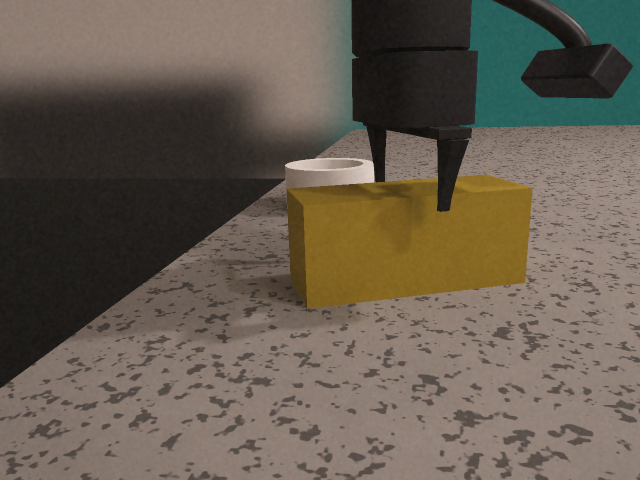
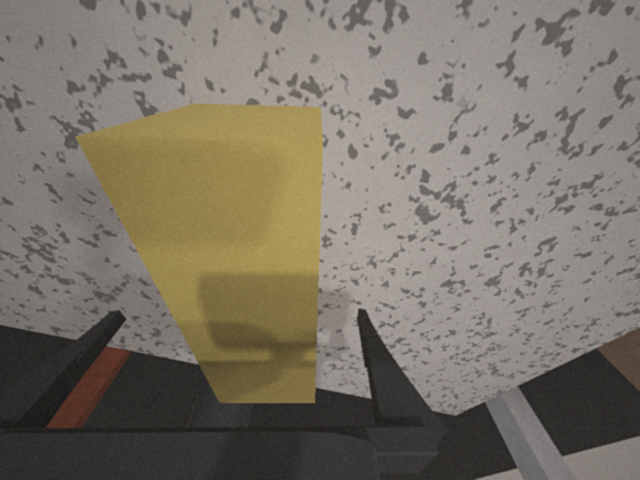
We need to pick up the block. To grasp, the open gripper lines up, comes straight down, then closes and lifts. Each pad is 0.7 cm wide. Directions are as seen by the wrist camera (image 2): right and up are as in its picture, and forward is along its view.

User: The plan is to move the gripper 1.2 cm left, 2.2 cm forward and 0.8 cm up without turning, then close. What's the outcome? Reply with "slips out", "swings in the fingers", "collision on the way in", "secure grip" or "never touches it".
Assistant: secure grip

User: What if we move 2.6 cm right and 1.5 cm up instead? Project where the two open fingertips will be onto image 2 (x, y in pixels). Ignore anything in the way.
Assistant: (182, 280) and (416, 279)

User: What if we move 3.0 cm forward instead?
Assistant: (167, 297) and (349, 296)

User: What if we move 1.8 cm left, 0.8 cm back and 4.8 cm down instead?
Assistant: (61, 440) and (315, 439)

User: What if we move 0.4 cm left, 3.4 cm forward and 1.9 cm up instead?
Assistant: (165, 263) and (342, 262)

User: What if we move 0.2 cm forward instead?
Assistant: (126, 313) and (356, 311)

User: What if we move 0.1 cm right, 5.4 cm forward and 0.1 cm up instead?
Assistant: (192, 286) and (345, 285)
